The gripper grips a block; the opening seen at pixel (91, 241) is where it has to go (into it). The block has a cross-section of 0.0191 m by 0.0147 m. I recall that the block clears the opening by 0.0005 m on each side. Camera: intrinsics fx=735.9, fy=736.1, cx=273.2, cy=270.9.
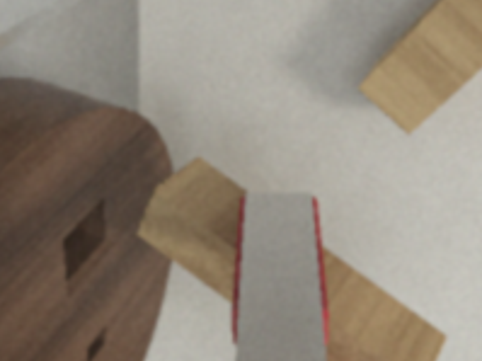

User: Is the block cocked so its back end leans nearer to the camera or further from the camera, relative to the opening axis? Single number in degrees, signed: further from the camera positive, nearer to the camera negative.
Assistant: 6

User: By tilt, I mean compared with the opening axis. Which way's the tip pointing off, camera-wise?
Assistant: Toward the camera.

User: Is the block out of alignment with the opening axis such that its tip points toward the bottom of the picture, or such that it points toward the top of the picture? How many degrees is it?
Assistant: up, 16°

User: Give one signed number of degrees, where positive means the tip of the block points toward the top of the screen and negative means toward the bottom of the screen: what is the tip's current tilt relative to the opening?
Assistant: 16

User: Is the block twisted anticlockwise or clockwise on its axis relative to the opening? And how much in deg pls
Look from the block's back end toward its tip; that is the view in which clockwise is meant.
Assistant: clockwise, 3°

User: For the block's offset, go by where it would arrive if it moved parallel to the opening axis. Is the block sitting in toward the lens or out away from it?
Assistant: in

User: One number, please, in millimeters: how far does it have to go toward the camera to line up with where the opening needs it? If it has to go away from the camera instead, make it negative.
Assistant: -11 mm

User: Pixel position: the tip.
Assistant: (166, 193)

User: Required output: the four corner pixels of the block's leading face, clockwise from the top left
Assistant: (153, 189), (195, 158), (178, 196), (137, 229)

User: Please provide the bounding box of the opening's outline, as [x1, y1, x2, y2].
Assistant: [67, 196, 111, 287]

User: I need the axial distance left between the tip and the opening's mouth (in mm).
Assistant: 19 mm

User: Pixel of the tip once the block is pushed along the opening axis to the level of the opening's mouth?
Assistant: (97, 169)

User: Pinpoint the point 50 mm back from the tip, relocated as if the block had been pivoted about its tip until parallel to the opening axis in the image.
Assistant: (365, 262)

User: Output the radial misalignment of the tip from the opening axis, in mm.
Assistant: 21 mm
